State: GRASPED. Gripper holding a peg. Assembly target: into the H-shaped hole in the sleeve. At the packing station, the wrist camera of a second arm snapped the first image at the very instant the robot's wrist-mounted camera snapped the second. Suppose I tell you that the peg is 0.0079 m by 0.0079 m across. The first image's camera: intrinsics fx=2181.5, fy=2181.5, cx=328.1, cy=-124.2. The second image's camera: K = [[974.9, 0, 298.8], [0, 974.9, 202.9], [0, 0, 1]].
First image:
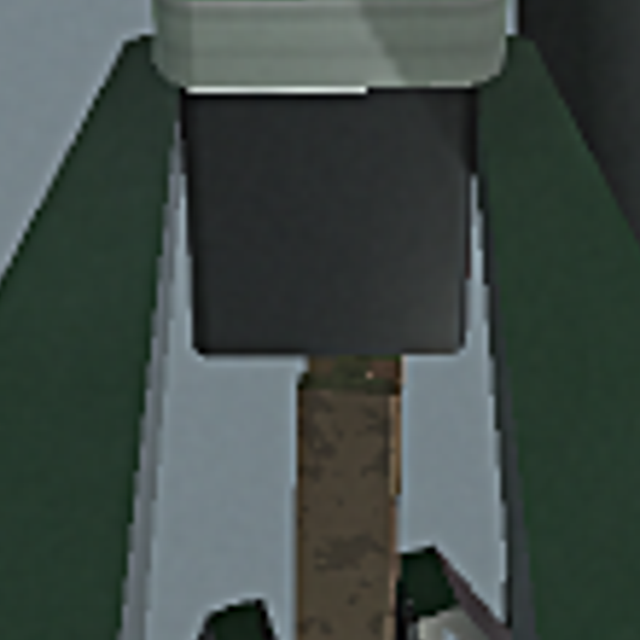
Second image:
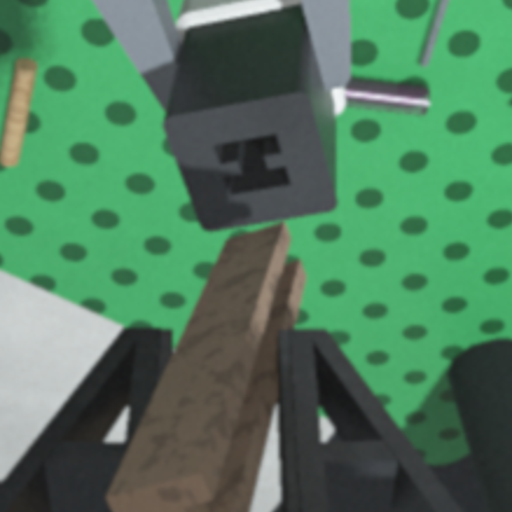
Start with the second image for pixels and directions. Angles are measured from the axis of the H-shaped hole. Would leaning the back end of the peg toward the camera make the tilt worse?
Yes

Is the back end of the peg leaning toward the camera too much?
Yes

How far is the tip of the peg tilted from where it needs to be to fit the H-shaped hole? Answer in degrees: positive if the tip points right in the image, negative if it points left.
+6.6°

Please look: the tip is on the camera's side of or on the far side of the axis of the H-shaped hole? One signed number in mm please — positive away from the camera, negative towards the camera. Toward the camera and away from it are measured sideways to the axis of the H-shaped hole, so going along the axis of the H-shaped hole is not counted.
2

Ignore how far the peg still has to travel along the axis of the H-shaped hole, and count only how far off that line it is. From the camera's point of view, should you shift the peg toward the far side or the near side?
The near side

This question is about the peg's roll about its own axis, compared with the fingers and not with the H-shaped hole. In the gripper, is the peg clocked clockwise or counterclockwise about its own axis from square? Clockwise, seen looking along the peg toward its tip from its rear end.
counterclockwise

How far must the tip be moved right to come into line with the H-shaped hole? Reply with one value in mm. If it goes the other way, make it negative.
-3

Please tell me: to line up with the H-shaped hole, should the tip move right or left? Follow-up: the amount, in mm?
3 mm left

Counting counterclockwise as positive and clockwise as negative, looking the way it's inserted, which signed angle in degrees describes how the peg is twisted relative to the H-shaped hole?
8.7°

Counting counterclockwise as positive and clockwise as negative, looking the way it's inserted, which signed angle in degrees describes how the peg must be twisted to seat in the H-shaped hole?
-8.7°
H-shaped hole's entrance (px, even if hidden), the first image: (327, 256)
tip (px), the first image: (351, 367)
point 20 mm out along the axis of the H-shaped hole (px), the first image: (327, 431)
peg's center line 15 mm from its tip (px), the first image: (348, 525)
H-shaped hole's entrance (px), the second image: (252, 166)
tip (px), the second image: (266, 258)
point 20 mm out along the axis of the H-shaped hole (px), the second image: (242, 262)
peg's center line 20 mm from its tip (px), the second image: (240, 332)
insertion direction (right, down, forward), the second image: [0.02, -0.61, 0.79]
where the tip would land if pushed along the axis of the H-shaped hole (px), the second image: (272, 182)
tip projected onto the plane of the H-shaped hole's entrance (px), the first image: (352, 226)

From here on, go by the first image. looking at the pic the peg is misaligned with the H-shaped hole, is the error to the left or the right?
to the right

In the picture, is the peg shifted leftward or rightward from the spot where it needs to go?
It's shifted rightward.

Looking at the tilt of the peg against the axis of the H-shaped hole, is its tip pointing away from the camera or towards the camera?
away
